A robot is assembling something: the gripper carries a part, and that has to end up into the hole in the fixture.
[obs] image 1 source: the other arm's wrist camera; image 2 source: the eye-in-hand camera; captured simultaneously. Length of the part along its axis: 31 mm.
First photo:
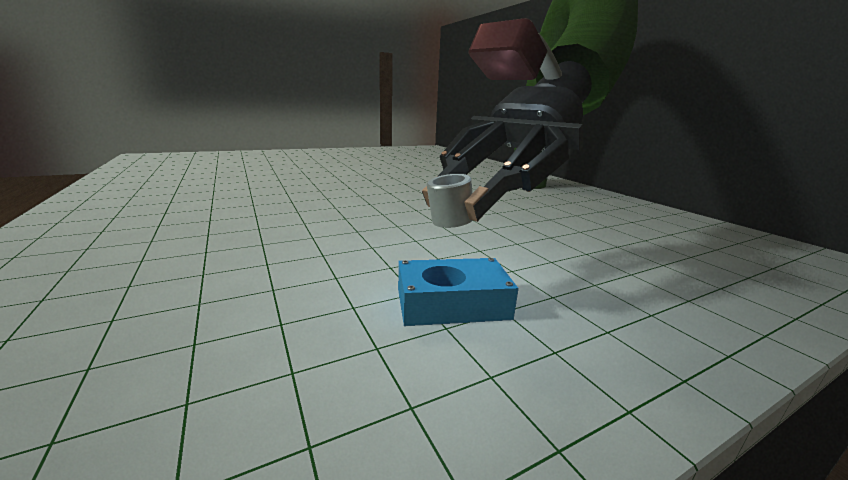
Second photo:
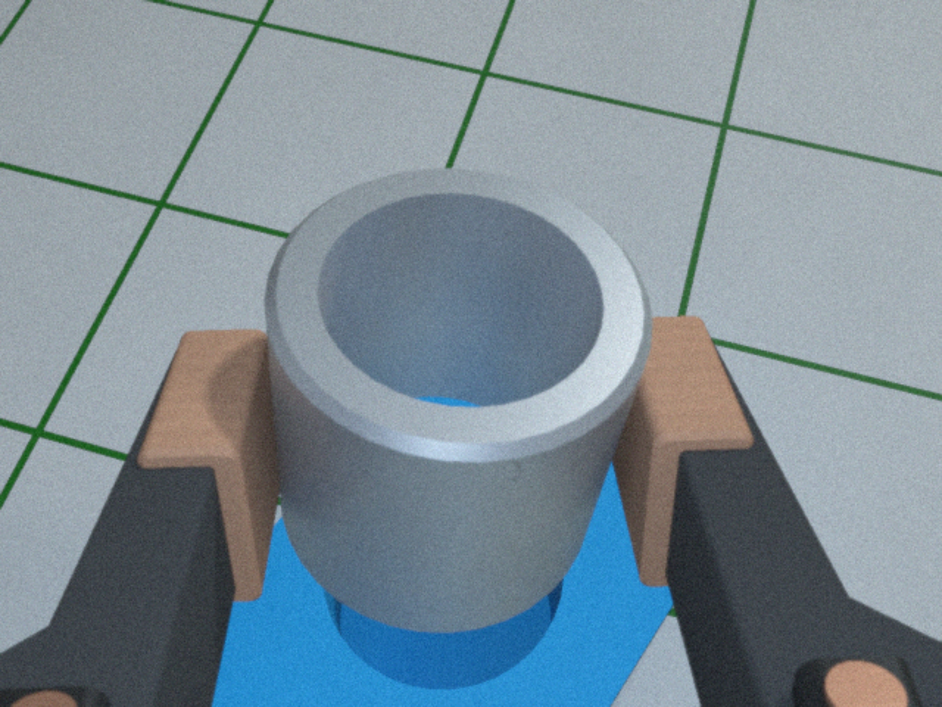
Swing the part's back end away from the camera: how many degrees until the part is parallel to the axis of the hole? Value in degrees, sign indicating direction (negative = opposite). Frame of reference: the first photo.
4
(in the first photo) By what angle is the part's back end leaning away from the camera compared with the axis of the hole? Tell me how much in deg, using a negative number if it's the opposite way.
-4
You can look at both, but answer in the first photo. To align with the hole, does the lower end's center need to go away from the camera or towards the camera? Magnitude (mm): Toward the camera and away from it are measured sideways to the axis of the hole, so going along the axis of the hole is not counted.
towards, 5.1 mm
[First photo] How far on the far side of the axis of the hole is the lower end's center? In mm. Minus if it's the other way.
5.1
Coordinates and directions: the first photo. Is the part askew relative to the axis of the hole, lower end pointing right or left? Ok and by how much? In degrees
right, 10°
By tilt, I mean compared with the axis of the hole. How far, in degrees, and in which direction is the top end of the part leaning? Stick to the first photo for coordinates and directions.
10° to the left
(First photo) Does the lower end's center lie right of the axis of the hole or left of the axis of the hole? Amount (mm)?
right, 4.3 mm
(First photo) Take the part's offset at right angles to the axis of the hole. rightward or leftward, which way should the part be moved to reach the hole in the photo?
leftward
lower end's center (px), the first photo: (453, 218)
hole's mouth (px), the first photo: (443, 275)
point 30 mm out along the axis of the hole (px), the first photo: (446, 241)
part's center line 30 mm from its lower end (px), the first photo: (448, 181)
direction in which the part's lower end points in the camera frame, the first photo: [0.15, 0.90, 0.42]
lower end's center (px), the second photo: (436, 487)
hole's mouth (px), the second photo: (443, 566)
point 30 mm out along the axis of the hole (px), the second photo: (439, 488)
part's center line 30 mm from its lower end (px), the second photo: (461, 298)
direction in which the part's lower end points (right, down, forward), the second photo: [-0.09, 0.63, 0.77]
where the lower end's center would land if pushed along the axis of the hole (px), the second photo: (443, 611)
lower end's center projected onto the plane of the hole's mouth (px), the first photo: (449, 273)
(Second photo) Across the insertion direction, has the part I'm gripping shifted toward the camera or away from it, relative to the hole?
It has shifted toward the camera.
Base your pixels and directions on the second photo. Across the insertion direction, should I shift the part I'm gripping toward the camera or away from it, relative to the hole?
I should shift it away from the camera.
